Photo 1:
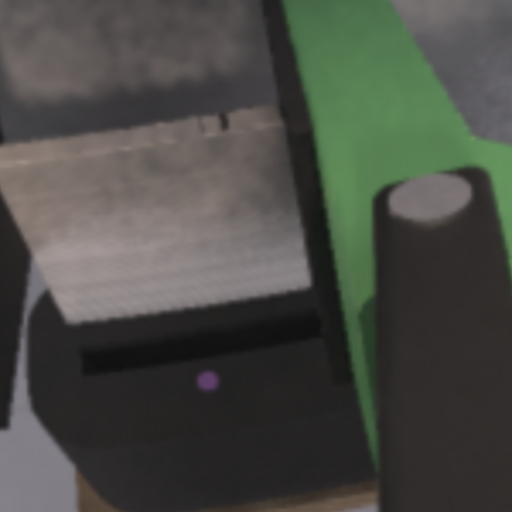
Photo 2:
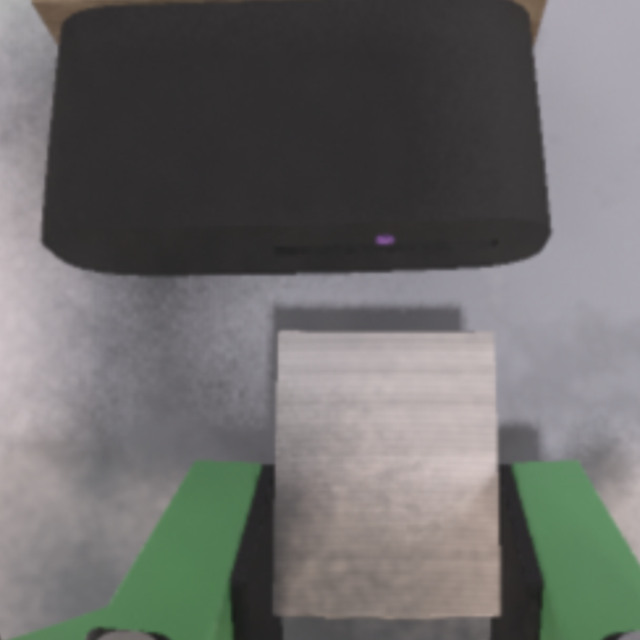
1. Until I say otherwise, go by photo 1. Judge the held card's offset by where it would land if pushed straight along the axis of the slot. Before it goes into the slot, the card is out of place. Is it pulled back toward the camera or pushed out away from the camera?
Pushed out
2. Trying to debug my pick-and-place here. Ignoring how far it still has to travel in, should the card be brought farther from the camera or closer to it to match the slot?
Closer
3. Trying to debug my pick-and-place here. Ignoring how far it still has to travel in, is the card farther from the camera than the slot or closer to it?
Farther
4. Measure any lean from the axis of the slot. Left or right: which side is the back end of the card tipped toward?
Right
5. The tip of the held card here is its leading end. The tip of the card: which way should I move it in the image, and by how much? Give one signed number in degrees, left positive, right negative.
-1.9°
